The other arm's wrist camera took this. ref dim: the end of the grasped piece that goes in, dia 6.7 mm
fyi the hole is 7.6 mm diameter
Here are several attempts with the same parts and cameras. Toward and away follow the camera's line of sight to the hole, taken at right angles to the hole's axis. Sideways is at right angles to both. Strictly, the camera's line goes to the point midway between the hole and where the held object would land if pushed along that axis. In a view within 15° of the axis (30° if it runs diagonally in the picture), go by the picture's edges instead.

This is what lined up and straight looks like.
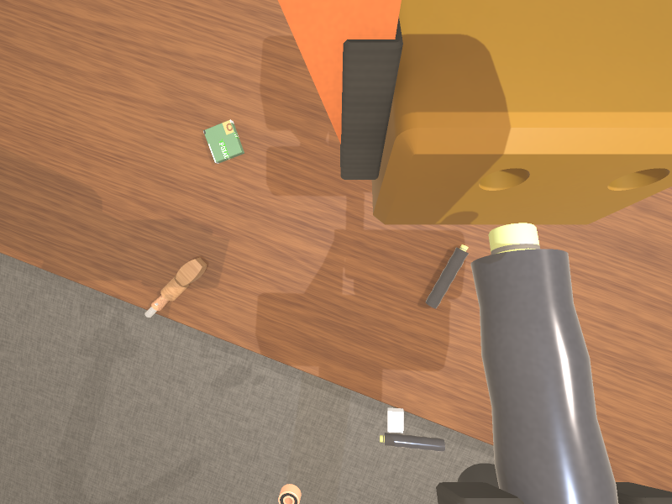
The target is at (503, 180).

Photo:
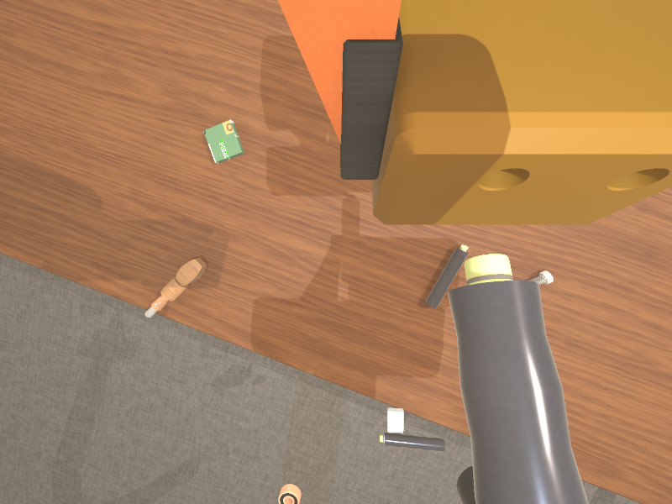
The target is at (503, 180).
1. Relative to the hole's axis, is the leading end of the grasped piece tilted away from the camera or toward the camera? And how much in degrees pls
2° away
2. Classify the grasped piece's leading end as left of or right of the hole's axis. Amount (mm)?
4.3 mm left
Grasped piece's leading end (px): (485, 259)

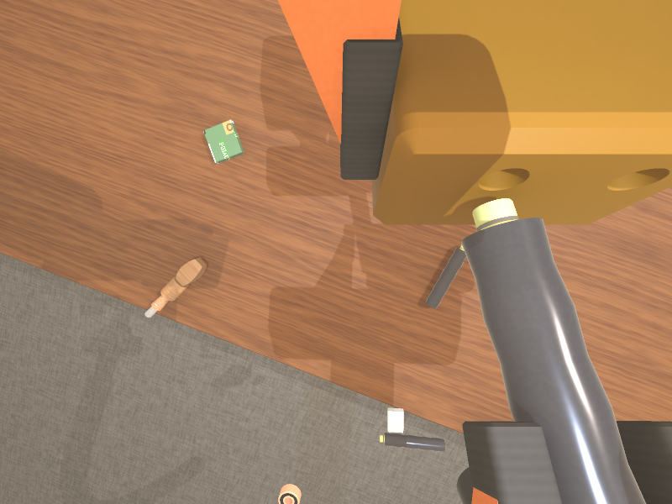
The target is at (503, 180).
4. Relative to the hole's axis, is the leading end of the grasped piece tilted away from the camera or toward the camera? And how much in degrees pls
5° toward
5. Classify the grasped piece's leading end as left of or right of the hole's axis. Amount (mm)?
2.4 mm left
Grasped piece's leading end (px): (491, 206)

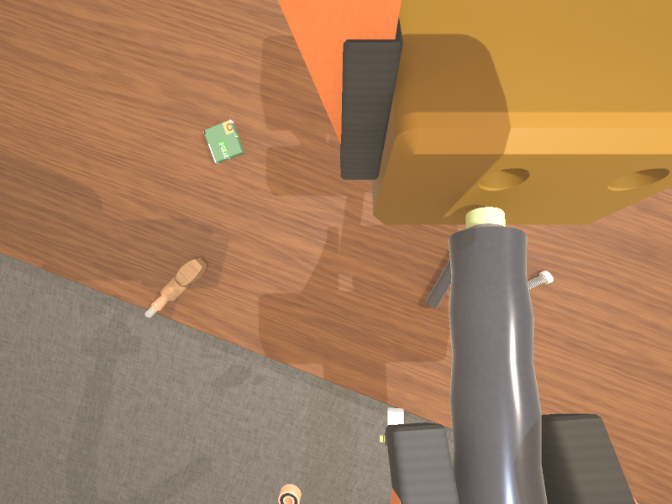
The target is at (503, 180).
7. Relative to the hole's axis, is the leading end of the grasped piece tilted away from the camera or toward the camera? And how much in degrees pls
3° away
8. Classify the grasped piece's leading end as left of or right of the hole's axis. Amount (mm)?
3.7 mm left
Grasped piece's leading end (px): (484, 214)

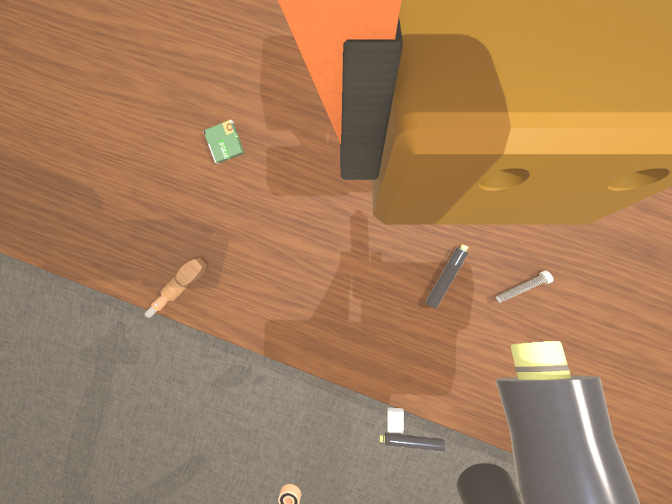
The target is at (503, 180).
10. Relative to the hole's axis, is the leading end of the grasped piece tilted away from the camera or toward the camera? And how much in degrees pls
2° away
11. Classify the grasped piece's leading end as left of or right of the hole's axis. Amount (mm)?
0.6 mm right
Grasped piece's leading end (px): (534, 343)

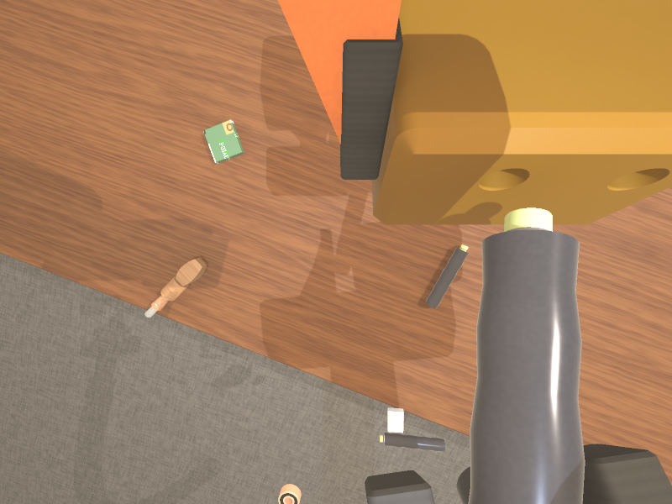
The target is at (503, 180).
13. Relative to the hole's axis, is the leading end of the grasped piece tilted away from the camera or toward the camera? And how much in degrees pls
6° away
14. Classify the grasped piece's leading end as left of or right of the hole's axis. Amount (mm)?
2.5 mm right
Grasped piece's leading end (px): (527, 216)

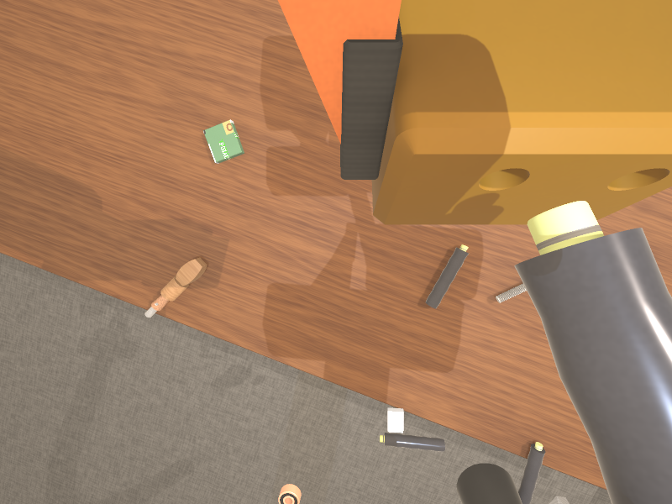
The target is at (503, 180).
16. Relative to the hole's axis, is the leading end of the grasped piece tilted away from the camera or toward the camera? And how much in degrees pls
8° toward
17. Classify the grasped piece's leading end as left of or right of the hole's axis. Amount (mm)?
5.5 mm right
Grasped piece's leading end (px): (555, 212)
